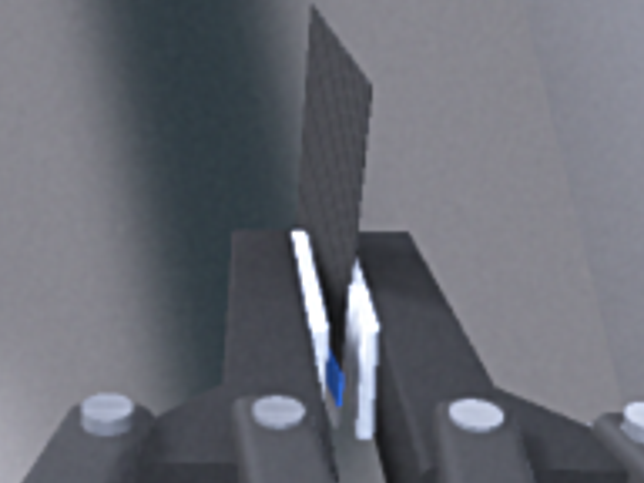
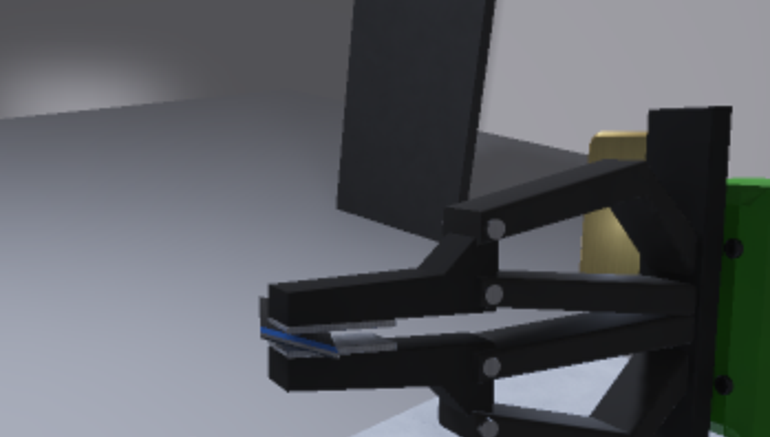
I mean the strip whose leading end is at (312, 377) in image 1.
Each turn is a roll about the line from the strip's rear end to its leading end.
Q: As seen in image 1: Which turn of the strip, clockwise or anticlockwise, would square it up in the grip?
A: clockwise

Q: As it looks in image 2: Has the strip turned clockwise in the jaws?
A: yes

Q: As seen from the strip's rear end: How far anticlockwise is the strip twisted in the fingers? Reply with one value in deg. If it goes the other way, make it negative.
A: +16
